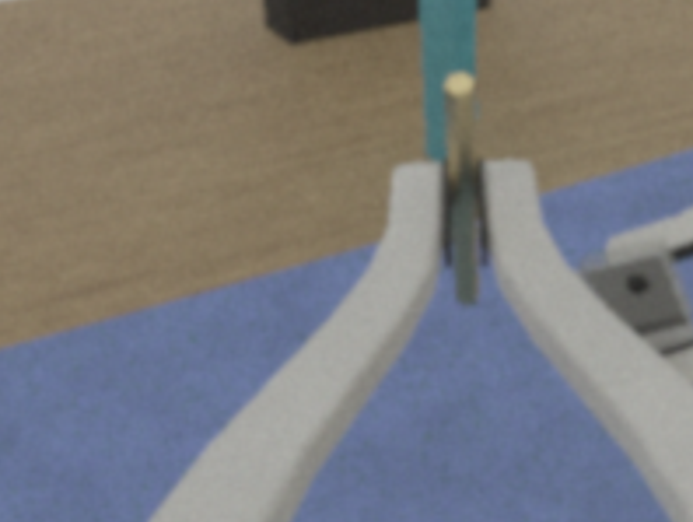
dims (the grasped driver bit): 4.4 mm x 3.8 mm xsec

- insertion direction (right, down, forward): [0.01, 0.60, 0.80]
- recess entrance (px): [638, 283]
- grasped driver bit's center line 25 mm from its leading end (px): [464, 223]
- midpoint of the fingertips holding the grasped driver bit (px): [463, 172]
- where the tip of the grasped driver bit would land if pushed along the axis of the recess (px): [468, 325]
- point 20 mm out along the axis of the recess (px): [652, 229]

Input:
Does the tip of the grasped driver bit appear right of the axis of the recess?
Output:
no
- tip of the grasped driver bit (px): [467, 297]

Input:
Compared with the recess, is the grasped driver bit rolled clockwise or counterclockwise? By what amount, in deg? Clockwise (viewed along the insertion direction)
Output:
Can't tell exactly from this view: somewhere between 13° clockwise and 30° counterclockwise. A closer look or another angle would help.

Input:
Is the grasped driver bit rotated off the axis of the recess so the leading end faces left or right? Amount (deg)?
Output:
0°

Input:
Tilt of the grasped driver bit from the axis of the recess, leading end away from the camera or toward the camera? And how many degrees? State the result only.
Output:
0°

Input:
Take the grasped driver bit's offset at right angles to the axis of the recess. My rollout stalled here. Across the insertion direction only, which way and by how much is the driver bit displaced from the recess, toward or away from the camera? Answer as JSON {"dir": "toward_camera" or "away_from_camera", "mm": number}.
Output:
{"dir": "toward_camera", "mm": 14}
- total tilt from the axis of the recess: 0°
